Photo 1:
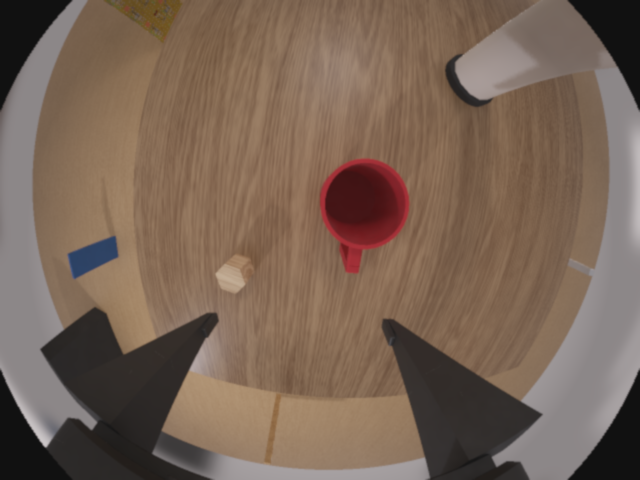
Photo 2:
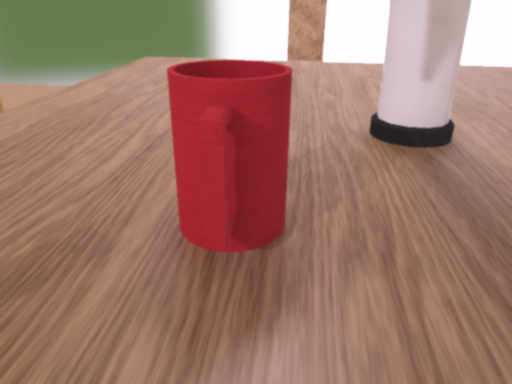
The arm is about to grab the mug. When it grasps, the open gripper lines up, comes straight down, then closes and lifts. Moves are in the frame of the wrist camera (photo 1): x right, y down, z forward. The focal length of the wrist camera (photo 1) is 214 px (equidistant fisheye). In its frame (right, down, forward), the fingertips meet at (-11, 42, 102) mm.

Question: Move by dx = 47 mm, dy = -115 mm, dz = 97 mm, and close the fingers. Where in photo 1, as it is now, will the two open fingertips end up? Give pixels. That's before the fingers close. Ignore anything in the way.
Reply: (311, 164) and (398, 169)

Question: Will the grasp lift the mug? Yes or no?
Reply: No

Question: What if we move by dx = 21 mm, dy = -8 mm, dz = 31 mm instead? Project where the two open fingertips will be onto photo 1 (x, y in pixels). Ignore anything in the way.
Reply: (266, 291) and (399, 292)

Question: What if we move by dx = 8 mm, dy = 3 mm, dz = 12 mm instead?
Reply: (239, 316) and (388, 319)
